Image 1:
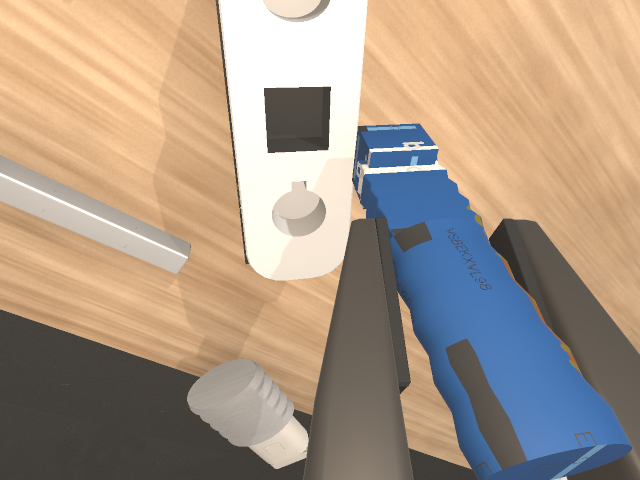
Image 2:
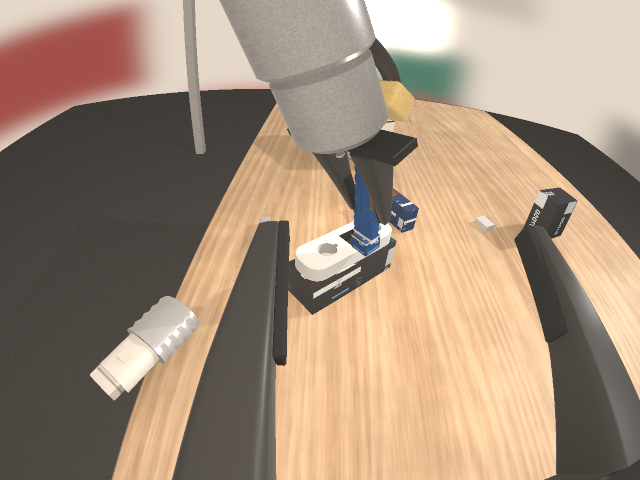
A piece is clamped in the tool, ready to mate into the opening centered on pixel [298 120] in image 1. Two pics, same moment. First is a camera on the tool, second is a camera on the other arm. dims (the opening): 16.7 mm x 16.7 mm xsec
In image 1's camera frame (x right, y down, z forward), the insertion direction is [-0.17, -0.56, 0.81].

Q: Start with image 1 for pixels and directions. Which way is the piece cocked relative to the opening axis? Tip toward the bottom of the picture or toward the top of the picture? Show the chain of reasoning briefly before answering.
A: Tip at (383, 151)
50 mm back along its center line: (464, 300)
If it were straight, that would be at (479, 270)
The difference has a component of 32.0 px toward the bottom of the picture
At about 4.76 px/mm, that's 32.0 / 4.76 = 6.7 mm
Its tail end leans asin(6.7 / 50) = 8° that way, so its tip points toward the top of the picture
Answer: Up
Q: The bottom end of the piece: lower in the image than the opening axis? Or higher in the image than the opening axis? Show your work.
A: Tip at (383, 151), opening at (298, 120)
Gap along the axis ≈ 6.6 mm
Pushed straight in, it lands at (376, 142)
Its miss has a component of 26.5 px toward the bottom of the picture
Scale that way ≈ 3.65 px/mm
Offset = 26.5 / 3.65 = 7.3 mm
Answer: Lower
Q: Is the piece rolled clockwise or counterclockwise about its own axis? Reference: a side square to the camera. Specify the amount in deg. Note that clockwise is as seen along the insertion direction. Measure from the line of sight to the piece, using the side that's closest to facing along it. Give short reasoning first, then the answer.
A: Across its tip, its midline runs from (355, 153) to (410, 150)
Square to the camera, that would run from (358, 166) to (409, 136)
So it's rolled about 33° clockwise
Answer: 33° clockwise
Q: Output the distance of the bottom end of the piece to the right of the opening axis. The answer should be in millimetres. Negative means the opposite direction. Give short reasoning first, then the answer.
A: Tip at (383, 151), opening at (298, 120)
Gap along the axis ≈ 6.6 mm
Pushed straight in, it lands at (376, 142)
Its miss has a component of 78.8 px right
Scale that way ≈ 3.65 px/mm
Offset = 78.8 / 3.65 = 21.6 mm
Answer: 21.6
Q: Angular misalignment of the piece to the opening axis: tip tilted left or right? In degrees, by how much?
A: 1° right
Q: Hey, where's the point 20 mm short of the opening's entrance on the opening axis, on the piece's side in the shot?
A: (310, 150)
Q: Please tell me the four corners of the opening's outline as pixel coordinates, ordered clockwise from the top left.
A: (263, 88), (330, 86), (328, 150), (267, 153)
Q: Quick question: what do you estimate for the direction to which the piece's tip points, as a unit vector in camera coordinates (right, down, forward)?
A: [-0.16, -0.67, 0.72]
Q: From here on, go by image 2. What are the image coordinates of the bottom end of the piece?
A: (365, 247)
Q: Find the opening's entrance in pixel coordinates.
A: (352, 237)
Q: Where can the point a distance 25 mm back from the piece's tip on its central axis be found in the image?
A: (366, 223)
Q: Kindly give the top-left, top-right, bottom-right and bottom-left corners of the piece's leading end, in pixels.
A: (352, 246), (365, 238), (378, 247), (365, 256)
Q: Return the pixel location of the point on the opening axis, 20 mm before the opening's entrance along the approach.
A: (354, 217)
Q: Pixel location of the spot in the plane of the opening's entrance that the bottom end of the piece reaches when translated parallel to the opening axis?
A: (364, 253)
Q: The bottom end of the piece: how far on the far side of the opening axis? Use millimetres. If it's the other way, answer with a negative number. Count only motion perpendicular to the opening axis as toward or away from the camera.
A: -19.2
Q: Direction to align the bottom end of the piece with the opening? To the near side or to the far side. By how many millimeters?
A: 19.2 mm to the far side
